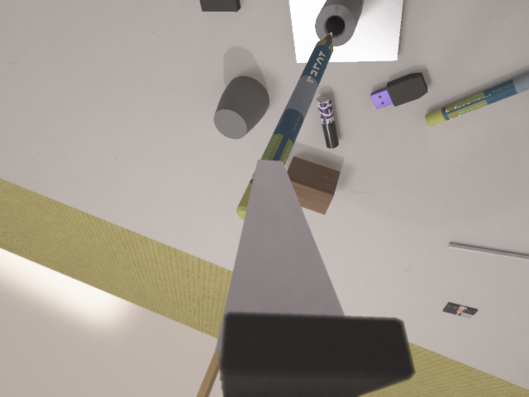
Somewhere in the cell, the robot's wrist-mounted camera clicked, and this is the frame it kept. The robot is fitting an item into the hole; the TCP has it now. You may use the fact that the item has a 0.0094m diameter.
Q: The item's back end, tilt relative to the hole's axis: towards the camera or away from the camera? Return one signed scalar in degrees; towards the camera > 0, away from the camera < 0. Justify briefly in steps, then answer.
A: Leading end at (331, 33)
50 mm back along its center line: (305, 90)
If it were straight, that would be at (307, 82)
The difference has a component of 8.5 px away from the camera
At about 2.01 px/mm, that's 8.5 / 2.01 = 4.2 mm
Its back end leans asin(4.2 / 50) = 5° that way, so its leading end points towards the camera
=> -5
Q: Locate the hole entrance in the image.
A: (334, 26)
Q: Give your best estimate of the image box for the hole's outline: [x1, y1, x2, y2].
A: [325, 16, 344, 36]
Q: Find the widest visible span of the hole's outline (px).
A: 20 px
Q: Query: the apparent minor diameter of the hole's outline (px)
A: 19 px
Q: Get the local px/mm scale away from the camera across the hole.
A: 1.9
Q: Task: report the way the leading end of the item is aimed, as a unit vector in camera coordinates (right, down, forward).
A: [0.33, -0.78, 0.53]
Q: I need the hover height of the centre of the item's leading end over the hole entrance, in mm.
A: 8.4 mm
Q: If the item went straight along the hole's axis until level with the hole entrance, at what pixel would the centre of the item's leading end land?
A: (334, 26)
